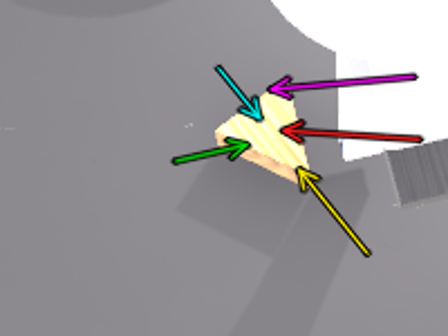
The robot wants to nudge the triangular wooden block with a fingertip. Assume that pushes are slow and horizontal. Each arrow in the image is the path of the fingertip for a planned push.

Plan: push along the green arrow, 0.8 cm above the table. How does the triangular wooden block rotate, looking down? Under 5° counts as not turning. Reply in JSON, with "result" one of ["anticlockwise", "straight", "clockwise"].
{"result": "clockwise"}
